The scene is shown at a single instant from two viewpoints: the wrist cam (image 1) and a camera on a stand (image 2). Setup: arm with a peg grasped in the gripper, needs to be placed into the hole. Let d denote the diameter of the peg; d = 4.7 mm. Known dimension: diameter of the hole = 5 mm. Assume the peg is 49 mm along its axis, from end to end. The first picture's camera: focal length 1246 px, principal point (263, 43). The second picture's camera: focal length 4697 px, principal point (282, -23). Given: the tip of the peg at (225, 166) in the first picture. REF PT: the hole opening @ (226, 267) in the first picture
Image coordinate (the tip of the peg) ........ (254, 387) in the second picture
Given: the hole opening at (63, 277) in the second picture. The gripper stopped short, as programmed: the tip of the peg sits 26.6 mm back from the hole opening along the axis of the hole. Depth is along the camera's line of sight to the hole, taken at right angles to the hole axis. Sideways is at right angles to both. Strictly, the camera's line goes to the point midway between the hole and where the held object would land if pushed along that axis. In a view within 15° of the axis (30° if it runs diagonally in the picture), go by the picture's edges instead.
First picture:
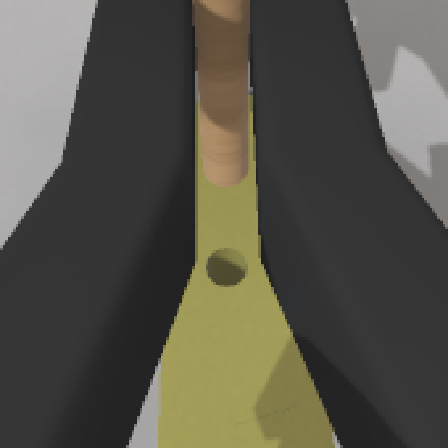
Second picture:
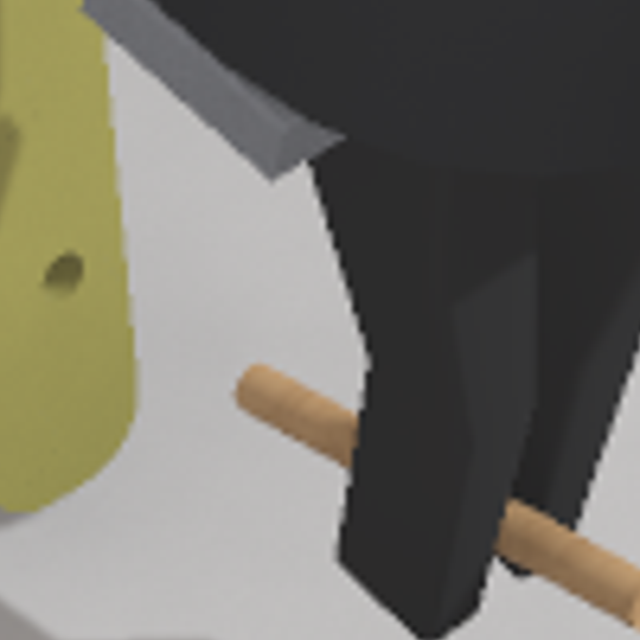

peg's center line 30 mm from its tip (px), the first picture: (221, 4)
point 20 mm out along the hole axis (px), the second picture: (204, 364)
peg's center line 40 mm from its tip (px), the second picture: (573, 563)
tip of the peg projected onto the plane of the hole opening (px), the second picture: (63, 270)
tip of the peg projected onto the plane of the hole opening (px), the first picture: (225, 272)
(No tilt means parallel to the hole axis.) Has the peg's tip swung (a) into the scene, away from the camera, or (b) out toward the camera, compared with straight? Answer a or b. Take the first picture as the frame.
a
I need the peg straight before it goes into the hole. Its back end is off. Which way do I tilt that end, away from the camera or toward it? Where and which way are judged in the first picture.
Away from the camera.
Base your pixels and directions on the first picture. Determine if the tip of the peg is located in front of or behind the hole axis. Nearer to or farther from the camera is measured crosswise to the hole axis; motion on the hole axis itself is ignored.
in front
